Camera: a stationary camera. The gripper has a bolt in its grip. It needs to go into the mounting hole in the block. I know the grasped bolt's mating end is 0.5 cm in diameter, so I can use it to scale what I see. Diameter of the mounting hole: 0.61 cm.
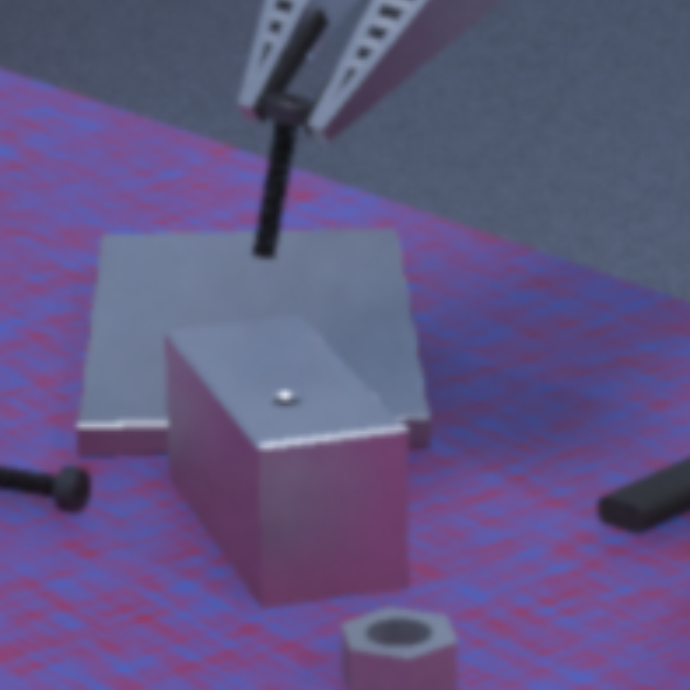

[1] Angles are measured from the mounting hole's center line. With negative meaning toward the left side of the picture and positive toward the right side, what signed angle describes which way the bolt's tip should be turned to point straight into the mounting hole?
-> +11°
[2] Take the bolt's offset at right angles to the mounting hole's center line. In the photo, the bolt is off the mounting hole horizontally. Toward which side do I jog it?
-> The right side
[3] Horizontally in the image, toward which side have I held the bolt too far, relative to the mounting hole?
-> The left.
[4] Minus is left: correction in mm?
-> 3.8 mm
